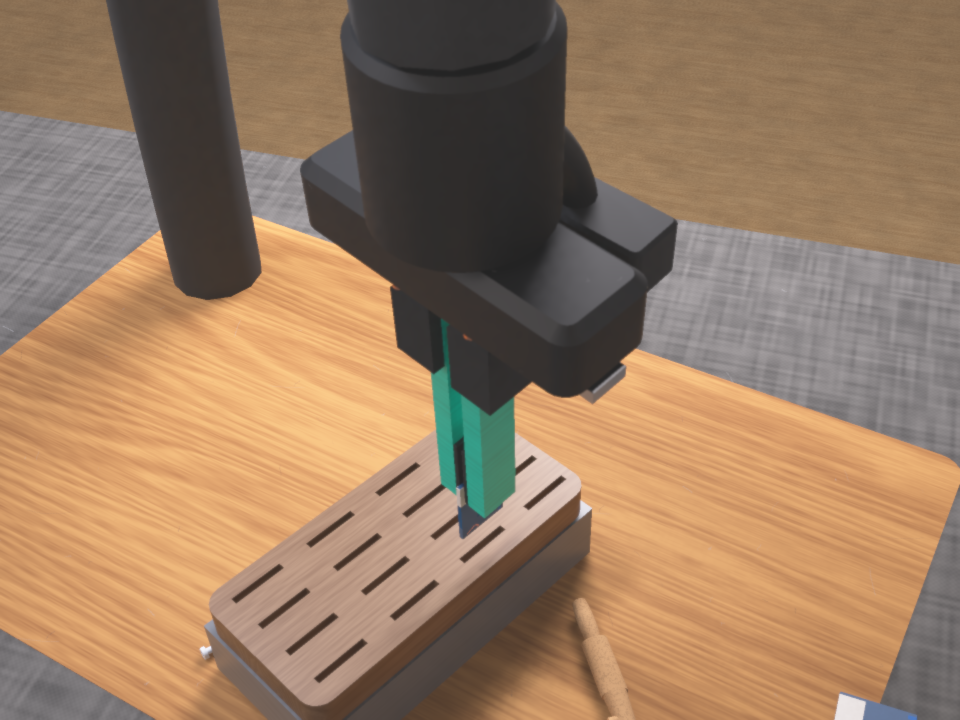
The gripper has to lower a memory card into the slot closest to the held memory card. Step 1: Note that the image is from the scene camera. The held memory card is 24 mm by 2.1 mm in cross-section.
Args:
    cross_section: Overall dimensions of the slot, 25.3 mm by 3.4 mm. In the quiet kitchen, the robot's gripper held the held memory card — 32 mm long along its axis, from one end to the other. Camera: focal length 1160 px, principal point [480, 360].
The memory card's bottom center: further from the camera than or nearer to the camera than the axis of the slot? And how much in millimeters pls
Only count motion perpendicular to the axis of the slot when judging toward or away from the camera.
nearer, 0.6 mm
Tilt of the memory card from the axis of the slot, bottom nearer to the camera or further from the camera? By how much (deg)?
further, 0.6°
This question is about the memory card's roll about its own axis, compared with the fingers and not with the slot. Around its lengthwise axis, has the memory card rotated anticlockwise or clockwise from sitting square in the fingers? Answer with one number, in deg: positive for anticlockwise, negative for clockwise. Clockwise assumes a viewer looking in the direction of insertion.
-0.1
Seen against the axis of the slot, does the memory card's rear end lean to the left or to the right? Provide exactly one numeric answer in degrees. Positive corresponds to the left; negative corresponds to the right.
0.0
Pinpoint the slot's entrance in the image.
[482, 544]
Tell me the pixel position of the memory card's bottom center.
[481, 522]
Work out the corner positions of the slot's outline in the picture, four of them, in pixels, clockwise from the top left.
[458, 558], [500, 525], [505, 529], [464, 563]
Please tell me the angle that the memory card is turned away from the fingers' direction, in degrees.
4.2°
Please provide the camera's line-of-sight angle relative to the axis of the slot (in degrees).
38.2°
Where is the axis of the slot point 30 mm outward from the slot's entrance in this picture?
[480, 498]
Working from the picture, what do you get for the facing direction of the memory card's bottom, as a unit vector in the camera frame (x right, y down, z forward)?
[0.03, 0.73, 0.69]
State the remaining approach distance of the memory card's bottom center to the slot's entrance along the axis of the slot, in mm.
15.5 mm
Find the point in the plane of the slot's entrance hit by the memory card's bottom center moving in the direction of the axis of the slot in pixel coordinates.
[482, 545]
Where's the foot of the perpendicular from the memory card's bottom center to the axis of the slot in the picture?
[481, 521]
